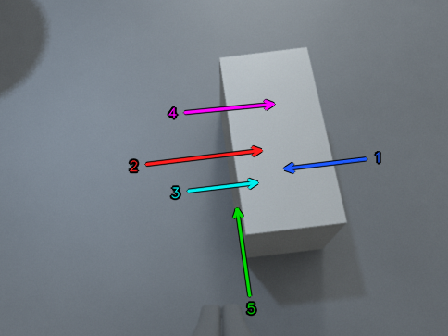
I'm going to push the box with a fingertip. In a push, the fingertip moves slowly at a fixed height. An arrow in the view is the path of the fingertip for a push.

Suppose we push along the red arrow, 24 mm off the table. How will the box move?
It slides along with almost no turn.
